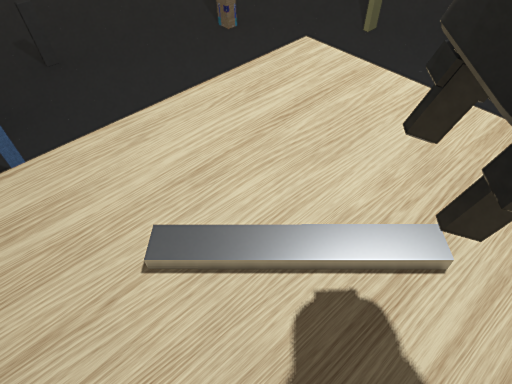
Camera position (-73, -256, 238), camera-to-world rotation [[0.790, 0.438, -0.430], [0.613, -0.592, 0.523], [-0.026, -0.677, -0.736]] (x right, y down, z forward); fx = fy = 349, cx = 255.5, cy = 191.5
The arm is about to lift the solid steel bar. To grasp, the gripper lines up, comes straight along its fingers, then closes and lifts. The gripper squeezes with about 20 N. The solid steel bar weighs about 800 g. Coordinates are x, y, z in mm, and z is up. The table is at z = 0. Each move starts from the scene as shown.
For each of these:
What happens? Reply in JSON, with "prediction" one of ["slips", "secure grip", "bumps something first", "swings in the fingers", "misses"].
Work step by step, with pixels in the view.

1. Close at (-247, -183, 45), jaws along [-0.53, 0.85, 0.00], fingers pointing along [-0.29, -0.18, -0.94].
Open fingertips: (122, 237) and (146, 180)
Their height above the table: 45 mm
Way in: clear.
Between the pads: nothing. They close 83 mm to the side of it.
Answer: {"prediction": "misses"}

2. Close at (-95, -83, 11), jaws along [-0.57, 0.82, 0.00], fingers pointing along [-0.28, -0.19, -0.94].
Open fingertips: (387, 278) and (374, 218)
Their height above the table: 11 mm
Way in: clear.
The fingers overlap it by 7 mm from their tips.
Width at the pads: 32 mm
Once gripped, the pads press on it head-on.
Weight: about 800 g
Center of mass: (295, 246)
That's more twist than the pads can resist.
Answer: {"prediction": "swings in the fingers"}

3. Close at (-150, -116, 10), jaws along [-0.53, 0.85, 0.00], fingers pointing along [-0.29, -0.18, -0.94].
Open fingertips: (295, 270) and (297, 213)
Their height above the table: 10 mm
Way in: clear.
The fingers overlap it by 7 mm from their tips.
Width at the pads: 33 mm
Once gripped, the pads press on it about 10° from head-on.
Weight: about 800 g
Center of mass: (295, 246)
The pads can hold that.
Answer: {"prediction": "secure grip"}
